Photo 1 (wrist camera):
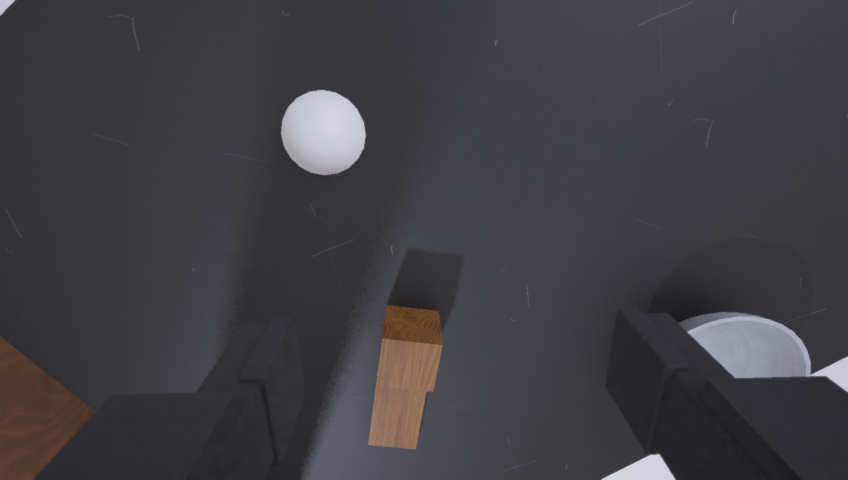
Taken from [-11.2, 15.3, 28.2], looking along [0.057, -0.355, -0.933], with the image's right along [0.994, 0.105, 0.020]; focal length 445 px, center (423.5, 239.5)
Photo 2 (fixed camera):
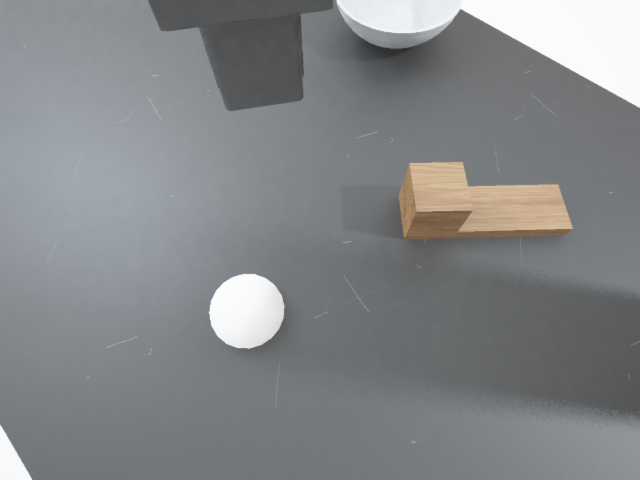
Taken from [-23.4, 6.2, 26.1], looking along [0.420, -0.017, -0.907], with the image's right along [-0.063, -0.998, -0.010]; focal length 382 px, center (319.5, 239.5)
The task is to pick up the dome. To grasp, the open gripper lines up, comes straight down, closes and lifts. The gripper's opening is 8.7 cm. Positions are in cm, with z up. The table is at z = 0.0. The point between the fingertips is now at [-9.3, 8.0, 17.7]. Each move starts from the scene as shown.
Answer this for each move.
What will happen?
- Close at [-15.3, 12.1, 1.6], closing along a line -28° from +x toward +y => It slips out of the fingers as they lift.
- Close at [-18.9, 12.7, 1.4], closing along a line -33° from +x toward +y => A finger hits the dome on the way in.
